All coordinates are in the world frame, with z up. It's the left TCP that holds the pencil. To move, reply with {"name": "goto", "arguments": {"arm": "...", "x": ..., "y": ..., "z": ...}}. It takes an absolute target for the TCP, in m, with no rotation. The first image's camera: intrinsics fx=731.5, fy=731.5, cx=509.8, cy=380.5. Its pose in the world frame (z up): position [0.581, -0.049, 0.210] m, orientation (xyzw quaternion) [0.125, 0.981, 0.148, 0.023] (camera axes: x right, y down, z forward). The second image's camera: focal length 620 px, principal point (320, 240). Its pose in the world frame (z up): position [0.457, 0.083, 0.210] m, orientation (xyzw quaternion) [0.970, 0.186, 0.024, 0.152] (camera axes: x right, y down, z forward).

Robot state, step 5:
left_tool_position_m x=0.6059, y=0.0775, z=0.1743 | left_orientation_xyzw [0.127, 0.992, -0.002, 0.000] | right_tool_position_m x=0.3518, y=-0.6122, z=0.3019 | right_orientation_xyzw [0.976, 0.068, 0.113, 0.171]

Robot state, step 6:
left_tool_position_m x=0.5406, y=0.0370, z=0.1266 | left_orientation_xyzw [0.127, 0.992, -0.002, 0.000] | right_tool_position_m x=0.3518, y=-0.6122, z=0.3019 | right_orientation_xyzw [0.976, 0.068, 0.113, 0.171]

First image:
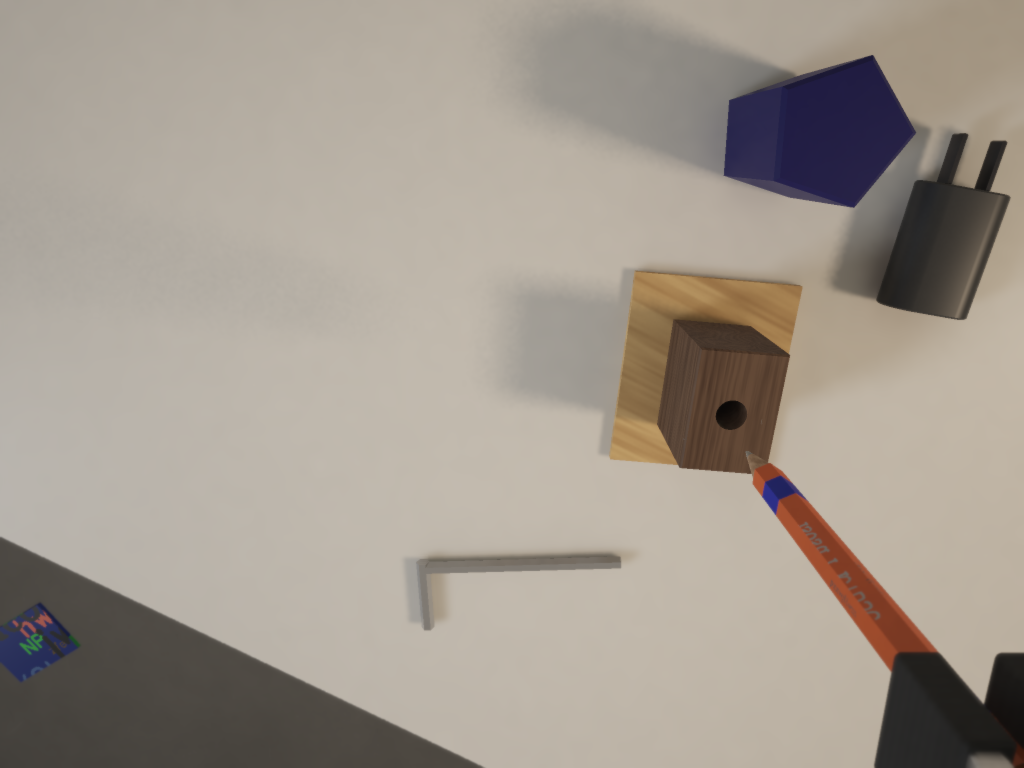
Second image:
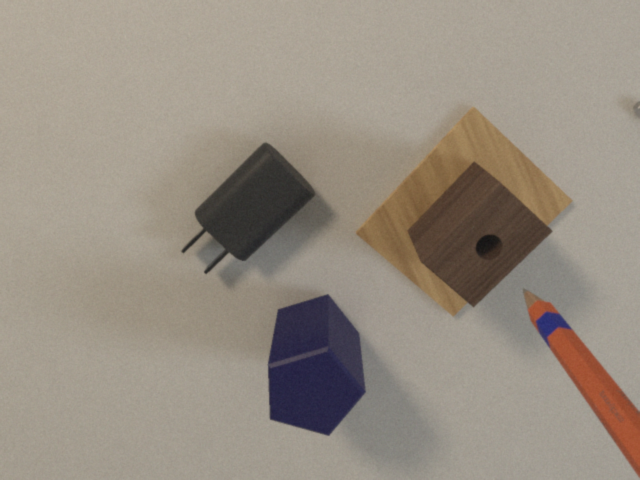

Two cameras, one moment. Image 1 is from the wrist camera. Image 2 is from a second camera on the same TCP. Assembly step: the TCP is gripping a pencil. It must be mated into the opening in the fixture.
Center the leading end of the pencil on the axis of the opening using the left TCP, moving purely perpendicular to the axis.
{"name": "goto", "arguments": {"arm": "left", "x": 0.5363, "y": 0.0390, "z": 0.1266}}
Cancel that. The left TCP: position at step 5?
x=0.6059, y=0.0775, z=0.1743
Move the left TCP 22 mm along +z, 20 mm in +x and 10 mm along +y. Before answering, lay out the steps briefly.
Now at x=0.5406, y=0.0370, z=0.1266
Move by x=0.0200, y=0.0100, z=0.0220
x: 0.5406 + 0.0200 = 0.5606
y: 0.0370 + 0.0100 = 0.0470
z: 0.1266 + 0.0220 = 0.1486
Answer: {"name": "goto", "arguments": {"arm": "left", "x": 0.5606, "y": 0.0470, "z": 0.1486}}
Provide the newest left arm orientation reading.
[0.127, 0.992, -0.002, 0.000]
